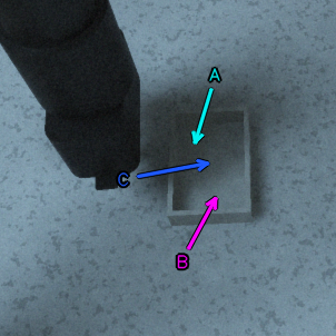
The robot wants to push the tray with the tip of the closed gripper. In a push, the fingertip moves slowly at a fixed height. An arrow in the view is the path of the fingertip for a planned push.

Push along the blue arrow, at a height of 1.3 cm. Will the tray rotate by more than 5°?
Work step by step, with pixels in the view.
The push goes from (138, 176) to (207, 163).
In the view, it goes mostly right.
The center of mass is at (211, 166).
The push's line passes through the center of mass.
Pushing right, through the center of mass, slides it with almost no turn.
Answer: No
